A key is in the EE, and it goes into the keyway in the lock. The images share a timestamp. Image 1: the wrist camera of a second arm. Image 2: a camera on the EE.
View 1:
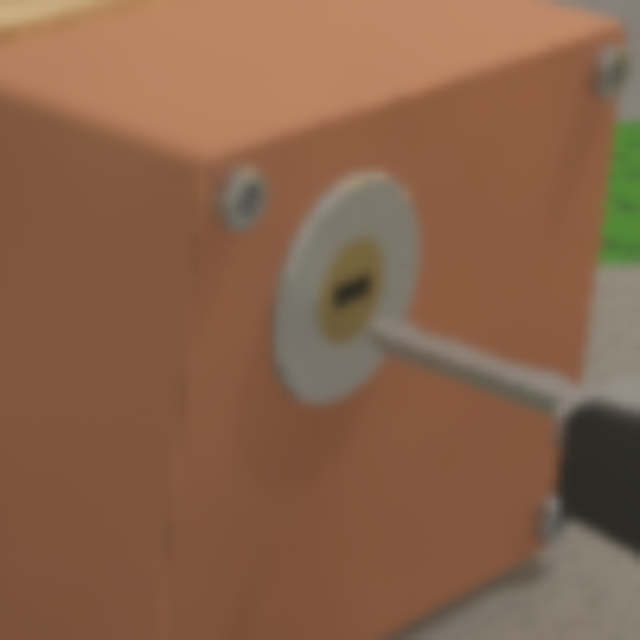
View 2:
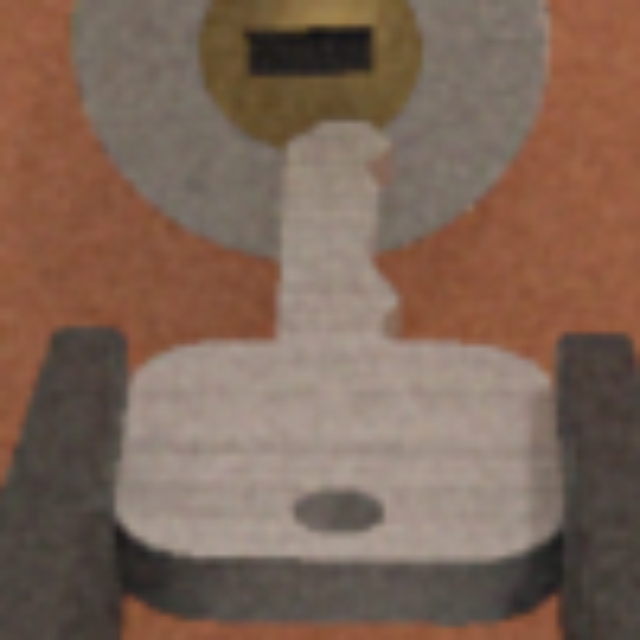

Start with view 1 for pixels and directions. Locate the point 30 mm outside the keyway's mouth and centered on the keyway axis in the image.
(593, 381)

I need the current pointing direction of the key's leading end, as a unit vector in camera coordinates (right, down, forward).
[-0.71, -0.20, 0.68]

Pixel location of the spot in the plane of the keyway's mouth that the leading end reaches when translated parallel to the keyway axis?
(357, 323)

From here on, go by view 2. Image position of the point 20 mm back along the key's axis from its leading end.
(343, 308)

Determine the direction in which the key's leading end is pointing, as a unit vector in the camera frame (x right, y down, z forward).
[0.06, -0.30, 0.95]

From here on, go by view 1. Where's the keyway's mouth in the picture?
(351, 290)

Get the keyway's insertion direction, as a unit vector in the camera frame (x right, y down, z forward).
[-0.70, -0.22, 0.67]

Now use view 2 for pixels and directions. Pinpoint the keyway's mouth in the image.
(310, 51)

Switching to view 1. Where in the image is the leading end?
(374, 329)

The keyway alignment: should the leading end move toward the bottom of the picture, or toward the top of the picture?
Up

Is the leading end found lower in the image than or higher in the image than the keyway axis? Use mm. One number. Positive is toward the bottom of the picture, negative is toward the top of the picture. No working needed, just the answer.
3

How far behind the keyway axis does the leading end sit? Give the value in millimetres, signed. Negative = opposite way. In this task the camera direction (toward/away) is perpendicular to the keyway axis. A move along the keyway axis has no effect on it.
3

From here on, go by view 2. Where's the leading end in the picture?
(346, 138)

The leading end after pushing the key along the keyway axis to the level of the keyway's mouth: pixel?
(346, 121)

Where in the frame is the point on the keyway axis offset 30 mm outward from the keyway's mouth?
(299, 316)

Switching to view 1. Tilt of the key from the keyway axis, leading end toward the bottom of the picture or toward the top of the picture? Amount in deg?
1° down
